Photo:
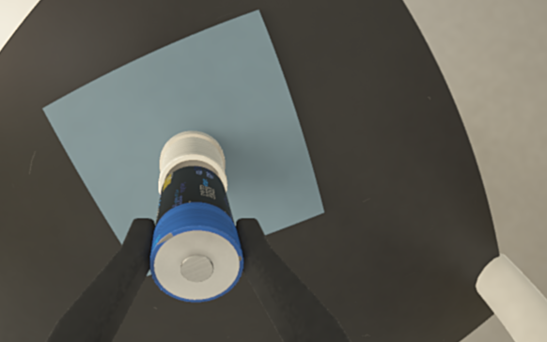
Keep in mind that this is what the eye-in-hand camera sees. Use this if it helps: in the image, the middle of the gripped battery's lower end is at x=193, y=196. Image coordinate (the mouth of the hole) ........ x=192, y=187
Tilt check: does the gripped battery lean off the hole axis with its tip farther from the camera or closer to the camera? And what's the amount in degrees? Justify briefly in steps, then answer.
If it were straight, the gripped battery would be seen about 27° from end-on
It's seen about 24° from end-on
Its back end leans 27 - 24 = 3° closer to the camera, so its tip points farther from the camera
So: Farther, 3 degrees
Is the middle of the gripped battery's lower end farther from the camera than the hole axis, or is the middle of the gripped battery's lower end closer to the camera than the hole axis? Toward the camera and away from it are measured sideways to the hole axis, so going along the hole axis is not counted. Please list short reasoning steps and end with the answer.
Tip at x=193, y=196, hole at x=192, y=187
Gap along the axis ≈ 23.9 mm
Pushed straight in, it lands at x=192, y=177
Its miss has a component of 10.0 px closer to the camera
Scale that way ≈ 1.6 px/mm
Offset = 10.0 / 1.6 = 6.2 mm
So: Closer
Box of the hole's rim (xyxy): [163, 159, 222, 212]
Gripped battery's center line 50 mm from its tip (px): x=196, y=250
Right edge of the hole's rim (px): x=222, y=186
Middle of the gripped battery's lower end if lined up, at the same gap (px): x=193, y=207
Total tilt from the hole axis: 3 degrees
